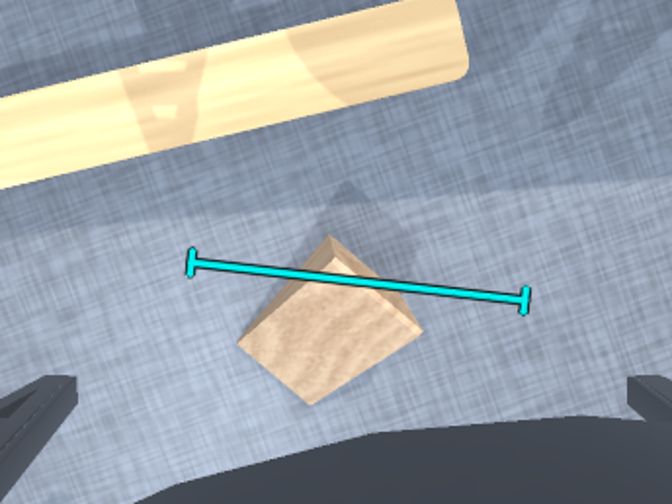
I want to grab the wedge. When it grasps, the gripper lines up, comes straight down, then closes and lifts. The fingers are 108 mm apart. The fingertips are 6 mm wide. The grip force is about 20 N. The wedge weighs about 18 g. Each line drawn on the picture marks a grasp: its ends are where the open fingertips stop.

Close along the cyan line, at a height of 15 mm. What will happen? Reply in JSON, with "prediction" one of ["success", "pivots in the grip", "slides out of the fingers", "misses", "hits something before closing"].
{"prediction": "slides out of the fingers"}
